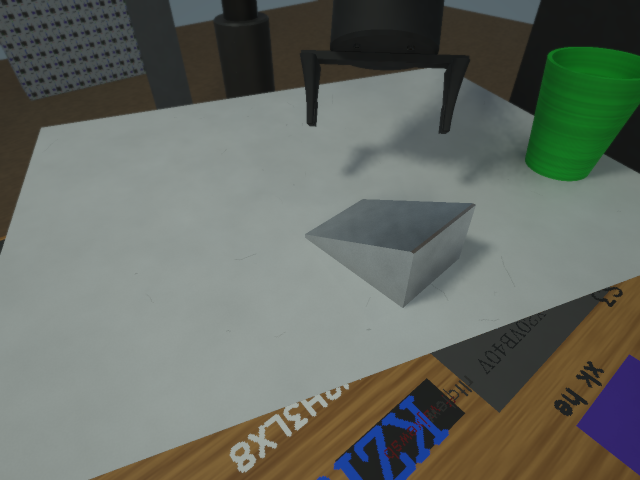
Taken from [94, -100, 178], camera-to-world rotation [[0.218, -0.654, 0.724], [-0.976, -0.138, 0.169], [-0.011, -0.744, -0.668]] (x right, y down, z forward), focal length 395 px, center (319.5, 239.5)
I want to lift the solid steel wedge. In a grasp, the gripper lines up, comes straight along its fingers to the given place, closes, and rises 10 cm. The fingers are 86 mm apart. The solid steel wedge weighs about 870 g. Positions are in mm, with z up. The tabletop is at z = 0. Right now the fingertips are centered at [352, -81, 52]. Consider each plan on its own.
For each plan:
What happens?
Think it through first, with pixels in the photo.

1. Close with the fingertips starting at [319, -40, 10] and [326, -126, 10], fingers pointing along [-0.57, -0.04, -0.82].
Open fingertips: [310, 198] and [431, 207]
Their height above the table: 10 mm
Way in: clear.
The fingers overlap it by 3 mm from their tips.
They only catch its edge, so the first finger pushes it aside.
Answer: A finger catches its edge, and pushes it aside.

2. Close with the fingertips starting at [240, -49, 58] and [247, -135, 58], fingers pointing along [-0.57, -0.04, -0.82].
Open fingertips: [288, 213] and [468, 228]
Their height above the table: 58 mm
Way in: clear.
Between the pads: nothing. They close 15 mm short of it.
Answer: The fingers miss it, and close on air.
